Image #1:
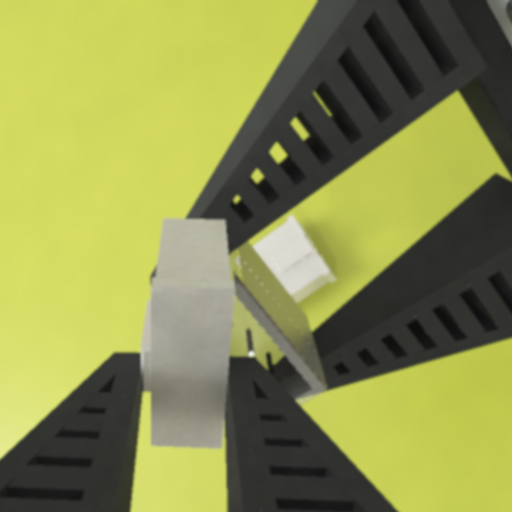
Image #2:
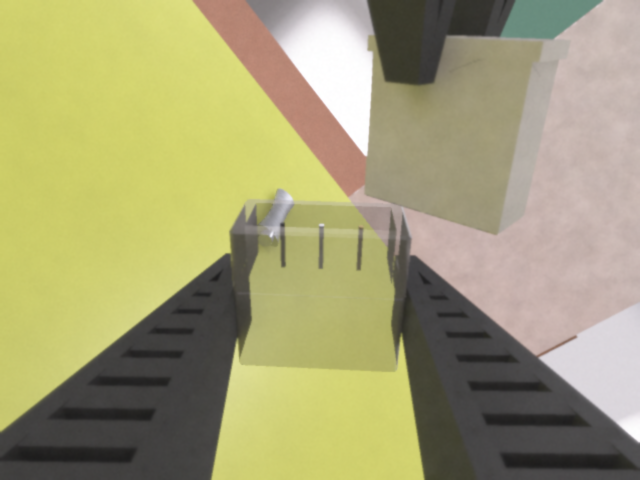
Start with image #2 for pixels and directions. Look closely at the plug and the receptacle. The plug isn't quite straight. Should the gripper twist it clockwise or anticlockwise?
anticlockwise

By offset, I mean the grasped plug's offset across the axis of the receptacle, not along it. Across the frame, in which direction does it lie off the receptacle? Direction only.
right

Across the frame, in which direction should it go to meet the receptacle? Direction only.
left
